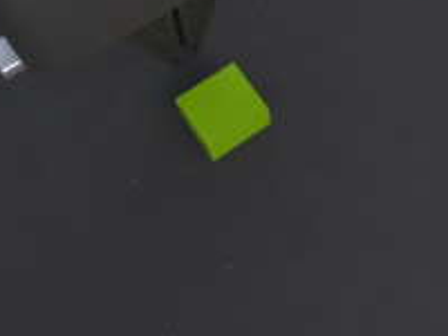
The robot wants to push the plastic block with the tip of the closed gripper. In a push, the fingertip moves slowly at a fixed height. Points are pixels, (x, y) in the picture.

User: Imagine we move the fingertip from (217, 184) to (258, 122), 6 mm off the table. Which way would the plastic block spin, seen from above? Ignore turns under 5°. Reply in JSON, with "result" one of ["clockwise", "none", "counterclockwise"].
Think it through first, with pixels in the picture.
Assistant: In the picture, it goes mostly up.
The center of mass is at (223, 111).
The push's line passes right of the center of mass.
Pushing up, right of the center of mass, turns it counterclockwise.
Answer: {"result": "counterclockwise"}
